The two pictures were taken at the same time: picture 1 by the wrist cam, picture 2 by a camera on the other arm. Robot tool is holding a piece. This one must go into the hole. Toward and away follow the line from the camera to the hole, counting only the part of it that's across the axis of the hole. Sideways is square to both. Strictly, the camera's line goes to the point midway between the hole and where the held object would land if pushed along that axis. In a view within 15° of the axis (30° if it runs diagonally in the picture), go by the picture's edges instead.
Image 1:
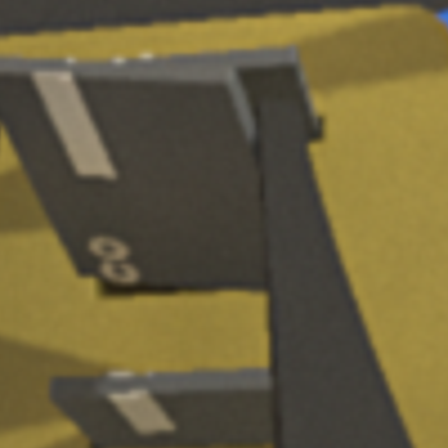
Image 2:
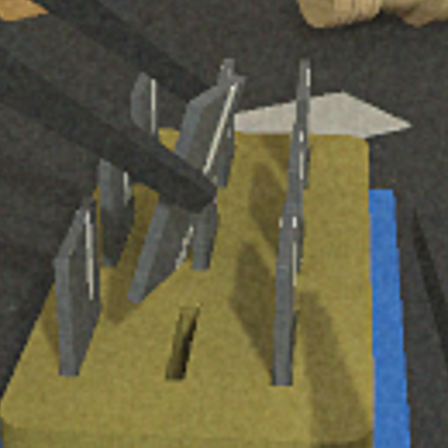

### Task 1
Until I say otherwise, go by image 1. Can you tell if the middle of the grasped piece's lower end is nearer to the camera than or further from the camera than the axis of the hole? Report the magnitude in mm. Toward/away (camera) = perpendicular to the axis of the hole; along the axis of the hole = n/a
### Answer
3.2 mm nearer
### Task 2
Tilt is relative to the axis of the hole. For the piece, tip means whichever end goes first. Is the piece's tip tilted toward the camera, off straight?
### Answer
Yes.
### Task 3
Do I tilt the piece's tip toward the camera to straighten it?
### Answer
No.
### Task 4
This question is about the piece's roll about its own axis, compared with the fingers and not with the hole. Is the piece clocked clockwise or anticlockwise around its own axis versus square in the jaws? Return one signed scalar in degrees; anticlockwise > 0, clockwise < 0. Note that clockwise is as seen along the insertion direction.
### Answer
-16
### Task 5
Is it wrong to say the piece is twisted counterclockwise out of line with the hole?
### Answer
Yes
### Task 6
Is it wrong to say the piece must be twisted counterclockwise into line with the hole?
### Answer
No
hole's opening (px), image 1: (208,278)
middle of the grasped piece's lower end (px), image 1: (191,279)
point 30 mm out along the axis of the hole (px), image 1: (153,177)
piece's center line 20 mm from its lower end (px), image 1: (137,154)
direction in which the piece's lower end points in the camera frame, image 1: [0.24, 0.63, 0.74]
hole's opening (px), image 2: (182,340)
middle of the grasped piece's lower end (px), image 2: (158,278)
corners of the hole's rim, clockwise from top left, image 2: (182,304), (199,304), (182,380), (163,380)
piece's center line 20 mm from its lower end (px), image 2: (195,162)
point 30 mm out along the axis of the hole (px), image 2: (179,165)
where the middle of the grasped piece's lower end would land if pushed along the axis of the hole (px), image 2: (159,339)
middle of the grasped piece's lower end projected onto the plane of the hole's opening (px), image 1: (209,311)
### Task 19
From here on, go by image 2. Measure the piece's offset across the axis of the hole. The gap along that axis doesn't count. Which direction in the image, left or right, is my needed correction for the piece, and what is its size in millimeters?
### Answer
Right, 3.6 mm
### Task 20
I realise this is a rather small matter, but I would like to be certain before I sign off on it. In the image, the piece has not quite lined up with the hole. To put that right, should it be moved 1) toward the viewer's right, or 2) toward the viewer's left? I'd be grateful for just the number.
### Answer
1
